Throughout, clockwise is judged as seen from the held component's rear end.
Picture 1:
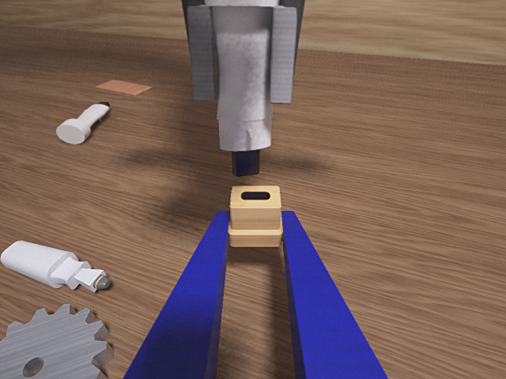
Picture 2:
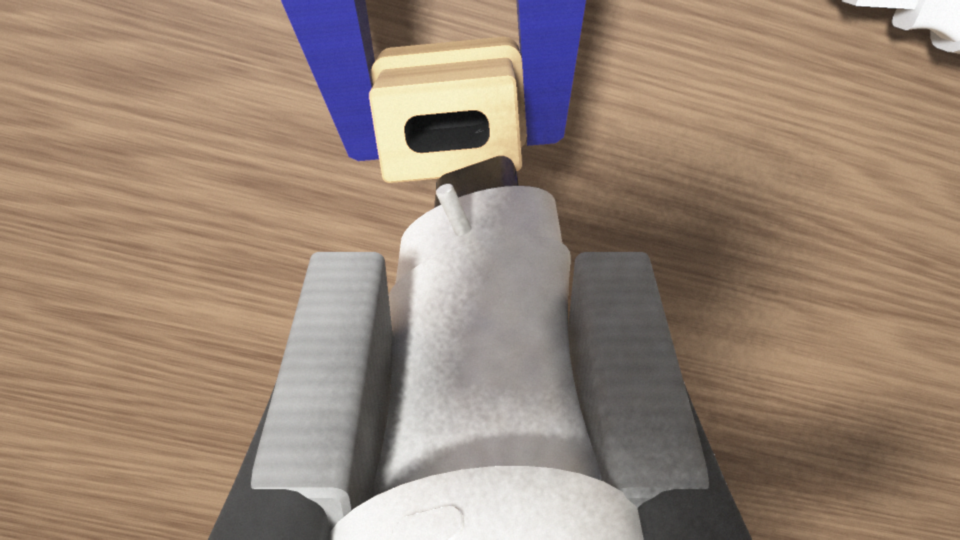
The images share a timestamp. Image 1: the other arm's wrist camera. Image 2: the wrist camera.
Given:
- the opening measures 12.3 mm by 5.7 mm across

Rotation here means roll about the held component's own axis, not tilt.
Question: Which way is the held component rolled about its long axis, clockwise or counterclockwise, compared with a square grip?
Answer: Counterclockwise
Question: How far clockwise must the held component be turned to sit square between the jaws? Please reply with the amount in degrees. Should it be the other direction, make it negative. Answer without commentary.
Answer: +21
